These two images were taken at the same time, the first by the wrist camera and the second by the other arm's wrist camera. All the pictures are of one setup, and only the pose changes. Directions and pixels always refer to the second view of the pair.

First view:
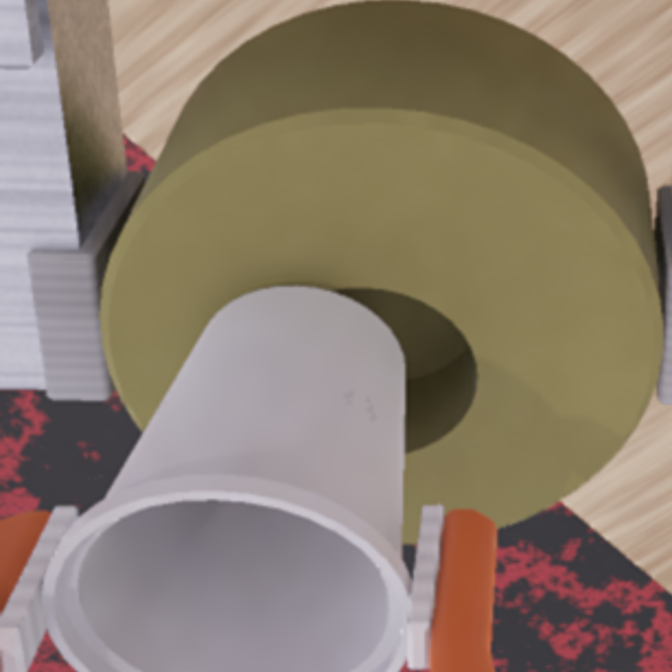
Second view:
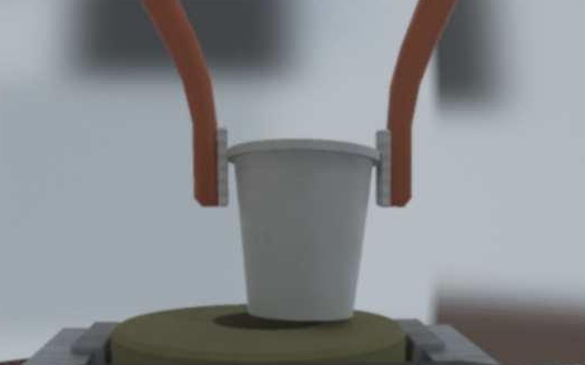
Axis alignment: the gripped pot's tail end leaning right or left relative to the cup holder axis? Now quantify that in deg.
right, 2°

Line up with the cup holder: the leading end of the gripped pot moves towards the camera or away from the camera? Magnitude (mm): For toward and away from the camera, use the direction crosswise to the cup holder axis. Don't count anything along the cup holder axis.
away, 2.4 mm

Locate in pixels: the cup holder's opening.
(269, 319)

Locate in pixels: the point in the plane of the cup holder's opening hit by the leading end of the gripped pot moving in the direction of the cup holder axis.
(300, 321)

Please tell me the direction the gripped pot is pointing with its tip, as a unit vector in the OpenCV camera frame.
[-0.01, 0.99, 0.12]

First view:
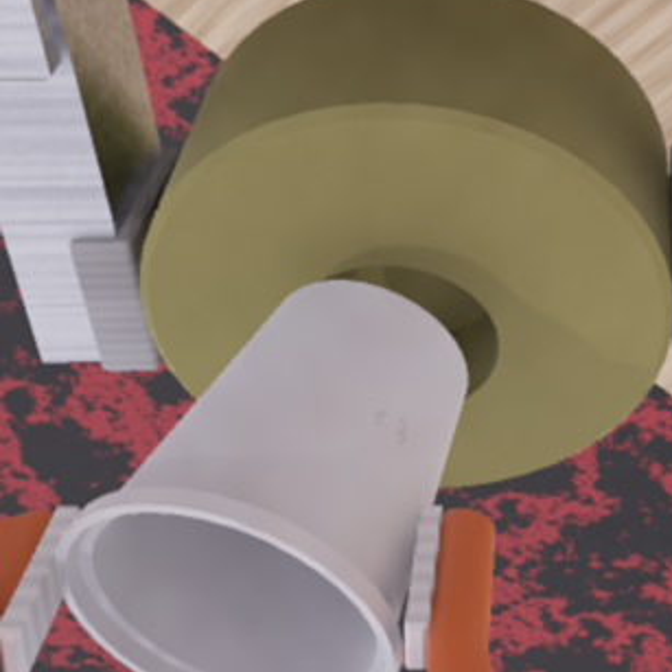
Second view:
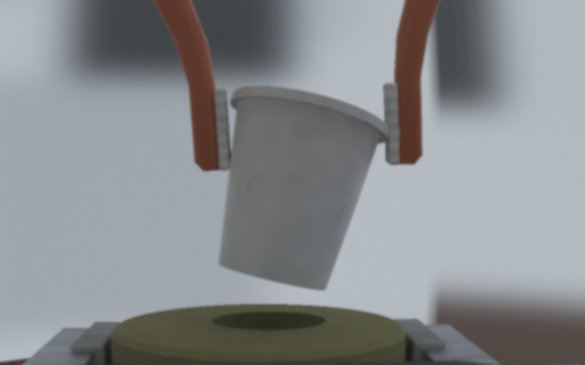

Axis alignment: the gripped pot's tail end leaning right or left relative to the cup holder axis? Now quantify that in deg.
right, 14°

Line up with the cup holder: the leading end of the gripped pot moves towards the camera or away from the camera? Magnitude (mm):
away, 8.4 mm

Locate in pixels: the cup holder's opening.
(269, 319)

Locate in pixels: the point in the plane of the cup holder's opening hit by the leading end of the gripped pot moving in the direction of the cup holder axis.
(272, 326)

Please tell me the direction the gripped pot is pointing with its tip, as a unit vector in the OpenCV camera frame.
[-0.23, 0.96, 0.15]

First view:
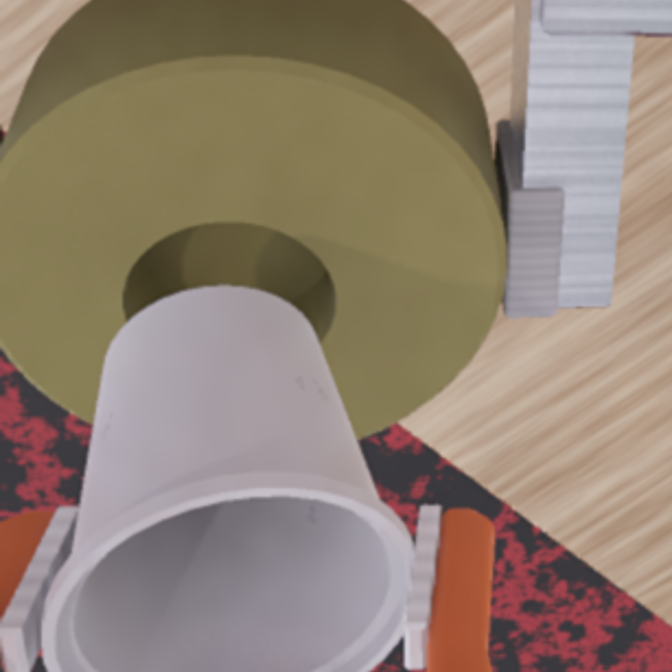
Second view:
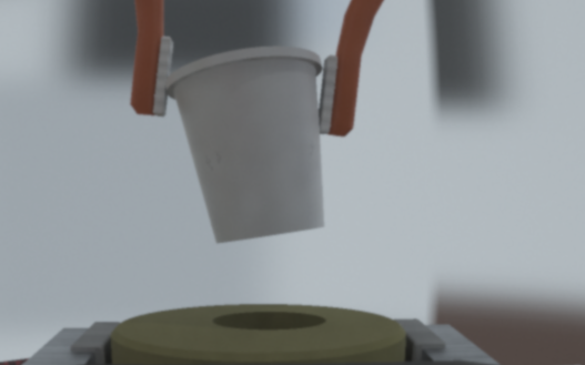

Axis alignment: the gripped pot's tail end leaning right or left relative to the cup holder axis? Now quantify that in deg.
left, 8°

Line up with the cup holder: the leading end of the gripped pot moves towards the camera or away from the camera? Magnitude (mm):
away, 6.6 mm

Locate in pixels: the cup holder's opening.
(269, 319)

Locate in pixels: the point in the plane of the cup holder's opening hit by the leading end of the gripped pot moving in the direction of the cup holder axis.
(270, 324)

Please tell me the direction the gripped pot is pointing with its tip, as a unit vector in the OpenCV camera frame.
[0.16, 0.98, 0.14]

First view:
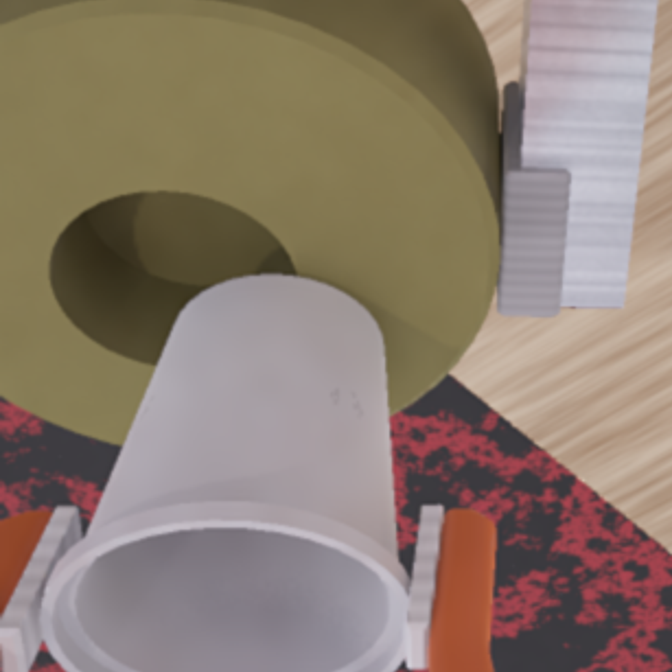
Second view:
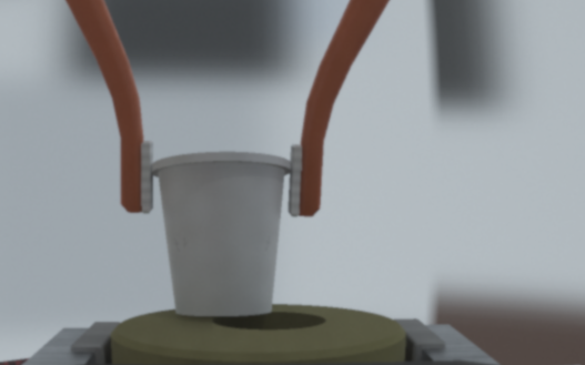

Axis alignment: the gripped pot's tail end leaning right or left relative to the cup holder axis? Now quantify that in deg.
0°

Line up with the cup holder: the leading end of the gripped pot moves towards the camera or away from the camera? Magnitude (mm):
towards, 8.6 mm

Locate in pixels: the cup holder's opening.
(269, 319)

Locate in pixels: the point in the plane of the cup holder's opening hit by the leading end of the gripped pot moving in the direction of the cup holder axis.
(223, 314)

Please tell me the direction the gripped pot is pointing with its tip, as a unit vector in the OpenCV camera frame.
[0.02, 1.00, 0.09]

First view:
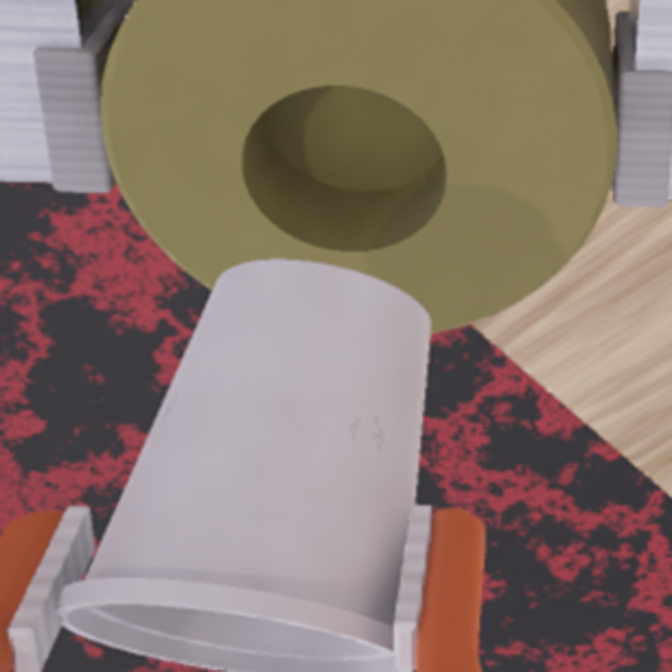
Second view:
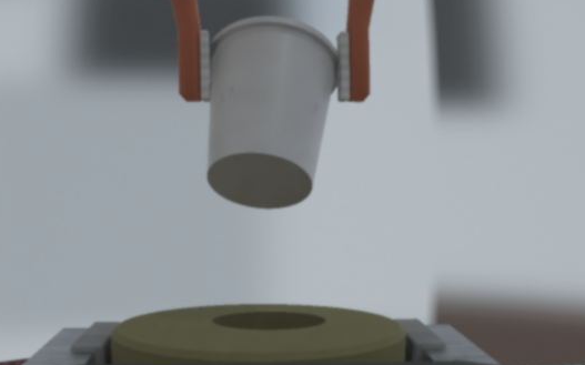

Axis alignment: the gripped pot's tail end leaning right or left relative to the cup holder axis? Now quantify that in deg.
right, 6°

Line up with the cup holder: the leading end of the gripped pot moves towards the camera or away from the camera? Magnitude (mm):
away, 2.9 mm

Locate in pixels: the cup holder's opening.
(269, 319)

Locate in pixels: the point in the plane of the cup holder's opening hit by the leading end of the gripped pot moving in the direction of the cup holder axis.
(260, 321)

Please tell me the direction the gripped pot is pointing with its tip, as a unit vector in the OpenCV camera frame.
[-0.13, 0.94, -0.31]

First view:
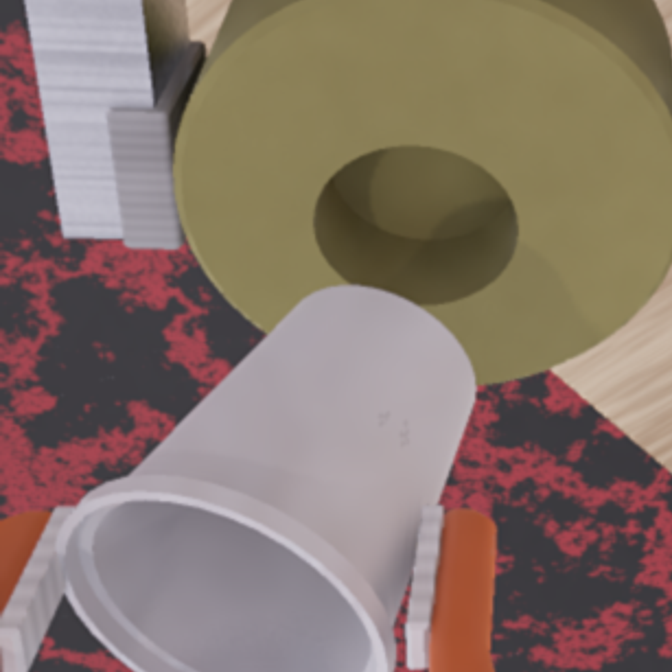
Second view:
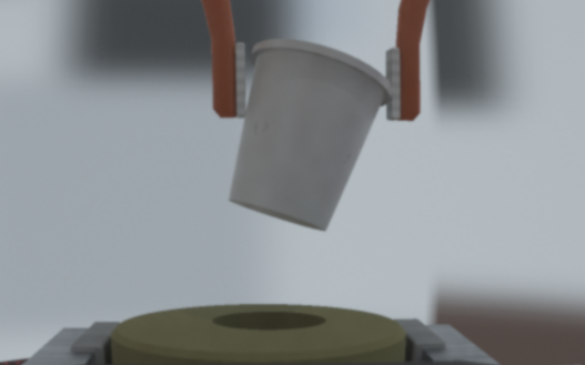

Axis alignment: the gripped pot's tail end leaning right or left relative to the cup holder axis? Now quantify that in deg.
right, 18°

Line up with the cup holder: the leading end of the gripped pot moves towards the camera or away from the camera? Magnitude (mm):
towards, 1.6 mm

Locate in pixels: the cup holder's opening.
(269, 319)

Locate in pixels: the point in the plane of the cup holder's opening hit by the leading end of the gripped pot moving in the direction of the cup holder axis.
(277, 318)

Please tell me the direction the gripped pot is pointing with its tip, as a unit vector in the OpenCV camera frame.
[-0.30, 0.95, 0.13]
